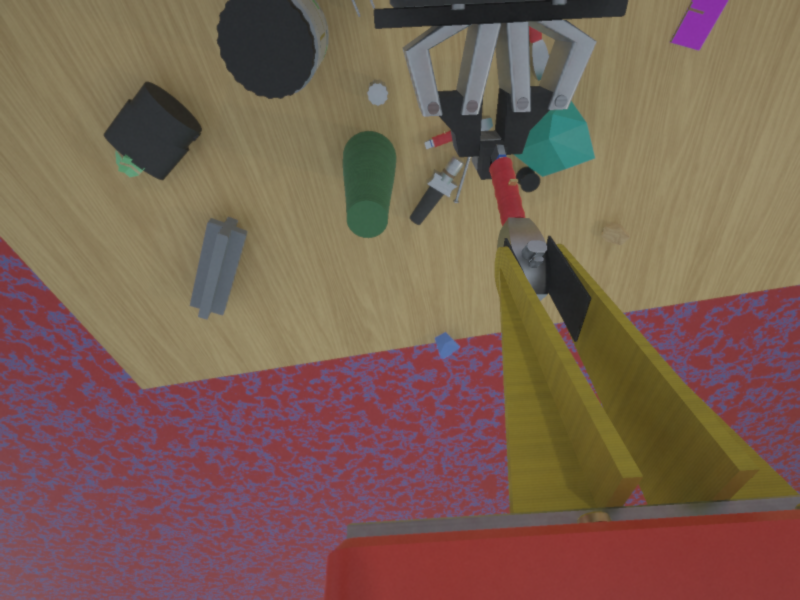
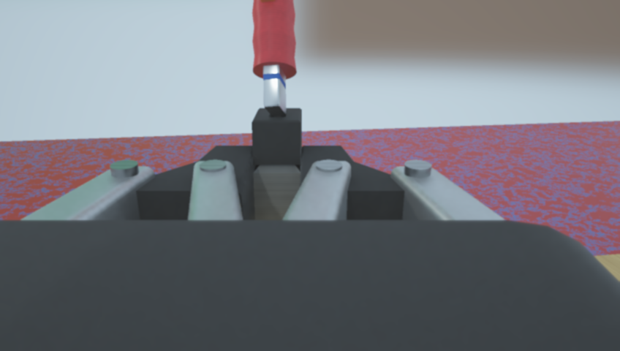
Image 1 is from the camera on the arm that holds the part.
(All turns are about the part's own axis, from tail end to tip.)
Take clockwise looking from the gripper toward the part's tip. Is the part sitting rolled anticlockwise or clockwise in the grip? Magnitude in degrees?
clockwise, 9 deg
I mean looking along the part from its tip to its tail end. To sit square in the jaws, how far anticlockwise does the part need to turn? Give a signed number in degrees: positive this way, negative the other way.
-9
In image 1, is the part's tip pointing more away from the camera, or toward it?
away
